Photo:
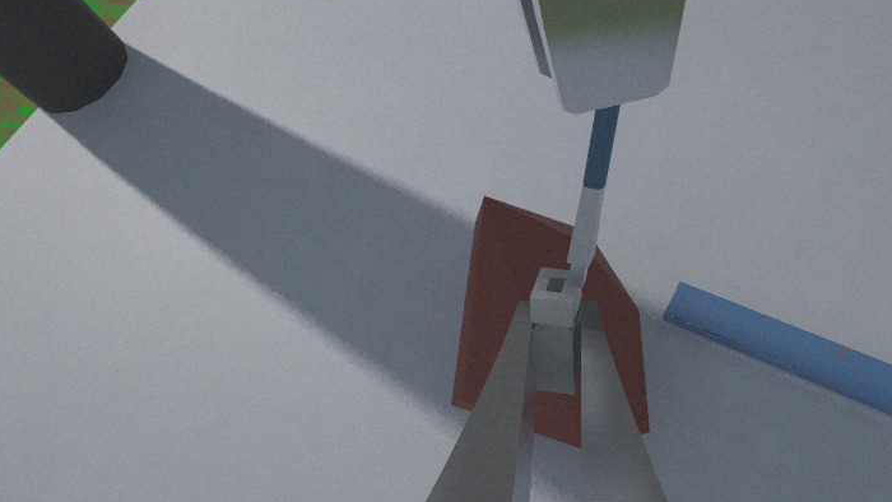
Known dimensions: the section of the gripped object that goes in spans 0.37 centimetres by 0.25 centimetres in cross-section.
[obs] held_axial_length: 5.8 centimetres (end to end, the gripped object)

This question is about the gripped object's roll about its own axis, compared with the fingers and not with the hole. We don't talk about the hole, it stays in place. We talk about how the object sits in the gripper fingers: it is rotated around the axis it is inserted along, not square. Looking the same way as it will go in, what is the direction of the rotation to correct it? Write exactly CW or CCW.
CCW

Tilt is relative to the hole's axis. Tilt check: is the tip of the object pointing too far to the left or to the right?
left

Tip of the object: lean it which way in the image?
Right

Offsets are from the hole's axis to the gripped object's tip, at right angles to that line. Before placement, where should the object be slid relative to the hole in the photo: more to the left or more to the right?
It should be slid more to the left.

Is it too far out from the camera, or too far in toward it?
Too far in toward the camera, 1.0 mm.

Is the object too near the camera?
Yes

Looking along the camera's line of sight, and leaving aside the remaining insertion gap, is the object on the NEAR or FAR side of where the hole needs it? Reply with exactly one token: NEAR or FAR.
NEAR

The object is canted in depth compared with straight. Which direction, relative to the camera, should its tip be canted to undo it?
Away from the camera
